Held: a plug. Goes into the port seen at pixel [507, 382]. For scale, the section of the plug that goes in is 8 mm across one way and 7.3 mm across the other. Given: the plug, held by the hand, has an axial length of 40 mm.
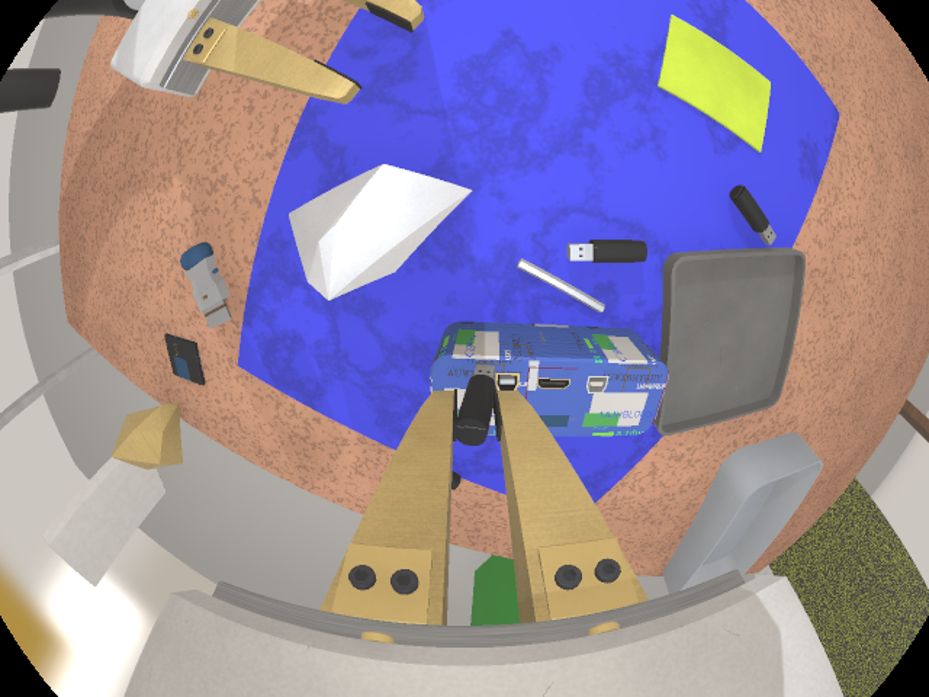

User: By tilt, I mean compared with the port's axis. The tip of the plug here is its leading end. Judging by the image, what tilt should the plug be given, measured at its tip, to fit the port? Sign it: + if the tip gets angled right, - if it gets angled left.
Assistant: -6°
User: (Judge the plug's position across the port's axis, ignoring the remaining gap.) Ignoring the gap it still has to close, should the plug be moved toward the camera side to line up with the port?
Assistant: No
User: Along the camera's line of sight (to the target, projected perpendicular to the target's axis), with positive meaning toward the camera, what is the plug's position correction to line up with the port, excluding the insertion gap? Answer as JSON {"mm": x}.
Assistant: {"mm": -5.8}
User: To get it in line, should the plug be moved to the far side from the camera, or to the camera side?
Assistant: To the far side from the camera, 5.8 mm.
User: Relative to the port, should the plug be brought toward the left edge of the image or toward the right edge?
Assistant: It should be brought toward the right edge.
